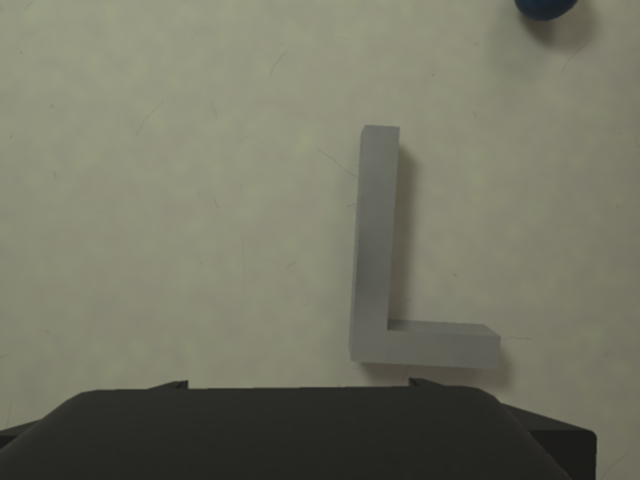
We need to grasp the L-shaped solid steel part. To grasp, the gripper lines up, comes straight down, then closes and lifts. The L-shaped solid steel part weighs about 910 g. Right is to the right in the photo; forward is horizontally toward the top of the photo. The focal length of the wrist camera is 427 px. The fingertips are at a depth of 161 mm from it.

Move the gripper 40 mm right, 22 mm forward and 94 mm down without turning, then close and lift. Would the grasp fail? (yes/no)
yes
